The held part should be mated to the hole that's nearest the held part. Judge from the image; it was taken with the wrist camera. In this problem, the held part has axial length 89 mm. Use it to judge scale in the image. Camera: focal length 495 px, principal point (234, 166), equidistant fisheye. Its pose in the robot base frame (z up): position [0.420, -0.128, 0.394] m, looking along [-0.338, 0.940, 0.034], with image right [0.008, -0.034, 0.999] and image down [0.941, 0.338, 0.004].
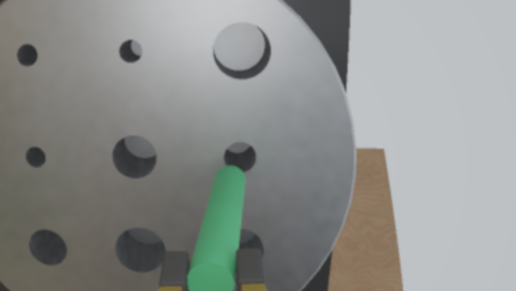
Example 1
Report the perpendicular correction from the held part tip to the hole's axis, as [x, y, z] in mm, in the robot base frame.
[-6.6, -5.3, 4.9]
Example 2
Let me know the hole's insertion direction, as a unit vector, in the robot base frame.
[-0.62, 0.78, 0.00]
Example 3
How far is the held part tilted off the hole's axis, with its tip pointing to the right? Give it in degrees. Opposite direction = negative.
5
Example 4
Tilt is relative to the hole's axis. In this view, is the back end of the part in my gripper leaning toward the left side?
Yes
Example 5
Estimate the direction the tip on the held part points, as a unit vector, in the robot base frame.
[-0.62, 0.78, 0.09]
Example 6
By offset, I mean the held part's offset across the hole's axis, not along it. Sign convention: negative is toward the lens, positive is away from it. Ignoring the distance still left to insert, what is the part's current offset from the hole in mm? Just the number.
7.9
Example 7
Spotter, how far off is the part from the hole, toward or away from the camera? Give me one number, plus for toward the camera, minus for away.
-7.9 mm
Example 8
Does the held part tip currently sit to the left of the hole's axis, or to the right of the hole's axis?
left
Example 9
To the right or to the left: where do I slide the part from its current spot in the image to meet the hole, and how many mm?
To the right, 5.8 mm
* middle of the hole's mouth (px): (240, 157)
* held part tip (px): (230, 180)
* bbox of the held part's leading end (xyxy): [214, 165, 245, 194]
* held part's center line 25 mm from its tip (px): (226, 201)
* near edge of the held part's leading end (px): (228, 165)
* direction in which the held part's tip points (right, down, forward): [0.06, -0.32, 0.95]
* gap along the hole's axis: 8.0 mm
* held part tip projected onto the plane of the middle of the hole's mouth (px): (229, 174)
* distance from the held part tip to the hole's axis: 9.8 mm
